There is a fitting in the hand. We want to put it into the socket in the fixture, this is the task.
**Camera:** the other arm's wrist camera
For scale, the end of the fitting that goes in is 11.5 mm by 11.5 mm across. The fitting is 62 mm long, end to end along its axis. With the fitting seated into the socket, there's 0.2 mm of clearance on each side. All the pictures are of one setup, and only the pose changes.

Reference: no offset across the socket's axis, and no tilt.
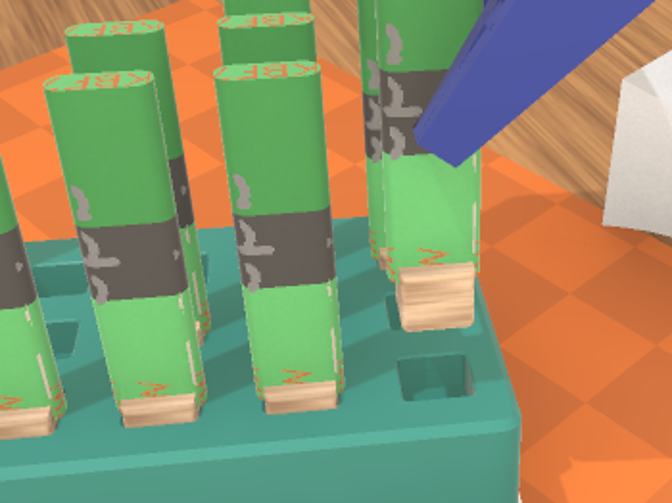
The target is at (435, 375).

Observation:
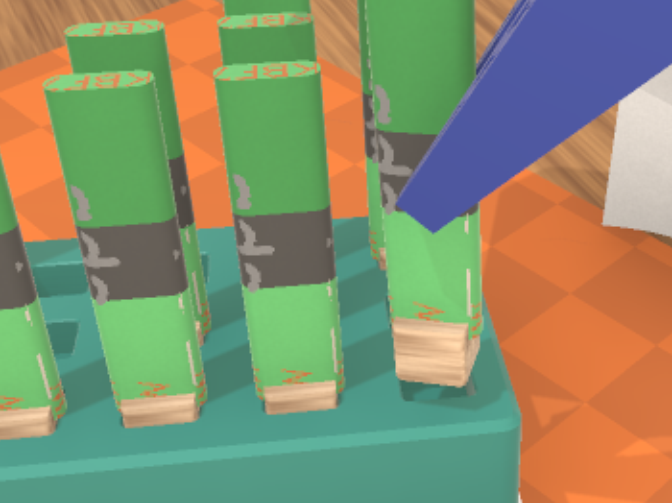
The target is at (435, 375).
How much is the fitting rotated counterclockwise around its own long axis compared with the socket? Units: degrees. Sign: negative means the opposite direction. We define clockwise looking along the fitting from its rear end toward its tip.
-22
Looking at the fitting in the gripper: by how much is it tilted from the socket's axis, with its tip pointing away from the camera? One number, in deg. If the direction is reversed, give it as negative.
0

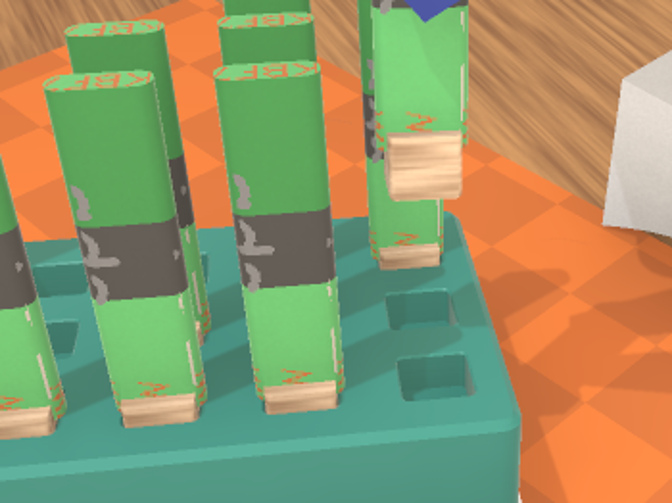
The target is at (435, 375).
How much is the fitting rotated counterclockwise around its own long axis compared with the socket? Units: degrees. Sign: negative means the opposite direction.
-1
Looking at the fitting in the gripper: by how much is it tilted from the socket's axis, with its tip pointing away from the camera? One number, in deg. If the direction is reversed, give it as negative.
-8

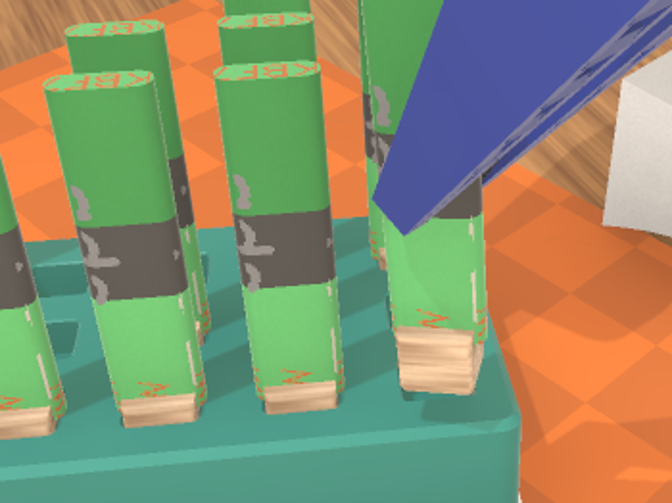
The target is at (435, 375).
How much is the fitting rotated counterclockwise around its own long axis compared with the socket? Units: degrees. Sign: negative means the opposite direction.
-19
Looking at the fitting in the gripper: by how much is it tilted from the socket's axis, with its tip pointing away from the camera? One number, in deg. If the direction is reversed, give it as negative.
0

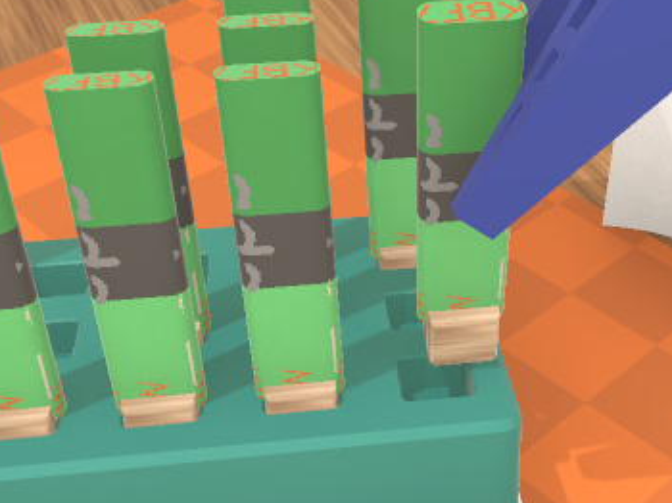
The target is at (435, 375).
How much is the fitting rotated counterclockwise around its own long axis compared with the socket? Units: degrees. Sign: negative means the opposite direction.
0
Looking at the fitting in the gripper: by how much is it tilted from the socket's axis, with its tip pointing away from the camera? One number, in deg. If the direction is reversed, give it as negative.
11

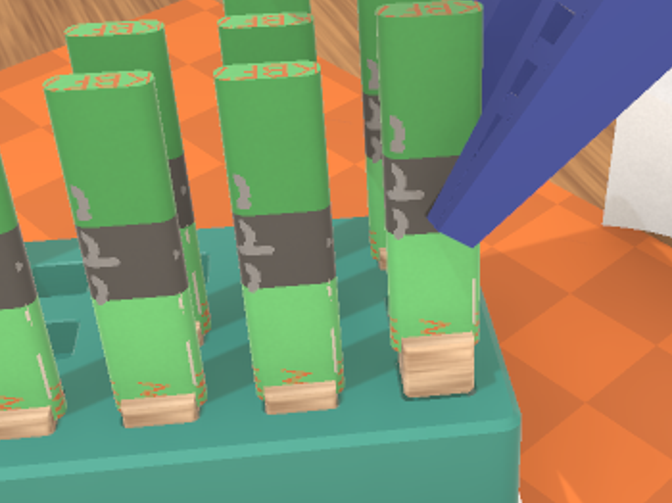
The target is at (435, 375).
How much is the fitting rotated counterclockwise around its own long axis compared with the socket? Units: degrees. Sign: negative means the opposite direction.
0
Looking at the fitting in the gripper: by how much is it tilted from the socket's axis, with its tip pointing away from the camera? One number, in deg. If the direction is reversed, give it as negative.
0

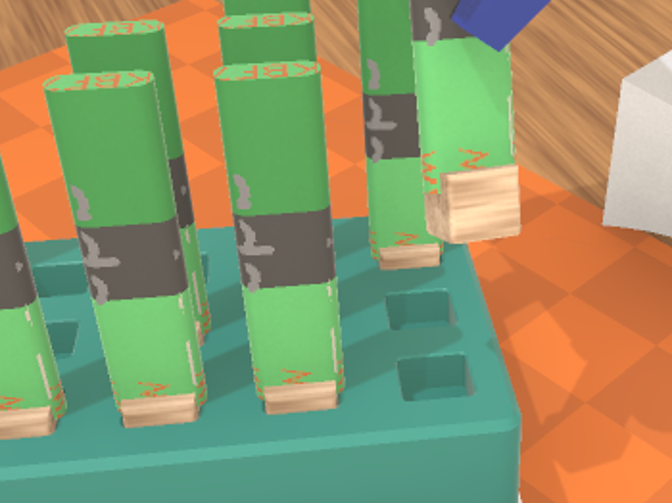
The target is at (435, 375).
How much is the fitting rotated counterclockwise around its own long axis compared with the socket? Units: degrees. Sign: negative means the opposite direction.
14
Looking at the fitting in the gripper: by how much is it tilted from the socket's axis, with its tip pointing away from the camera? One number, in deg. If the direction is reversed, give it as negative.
-18

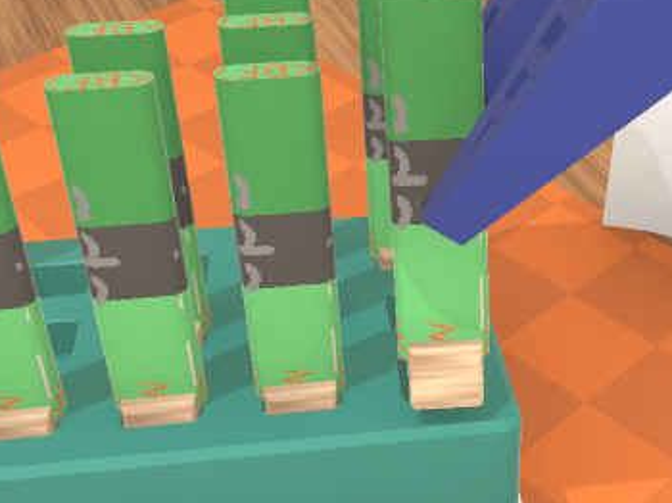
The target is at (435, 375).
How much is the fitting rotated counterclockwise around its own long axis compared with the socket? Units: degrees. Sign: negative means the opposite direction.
-4
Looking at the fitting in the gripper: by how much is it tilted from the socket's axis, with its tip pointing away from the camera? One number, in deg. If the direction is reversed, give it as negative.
-15
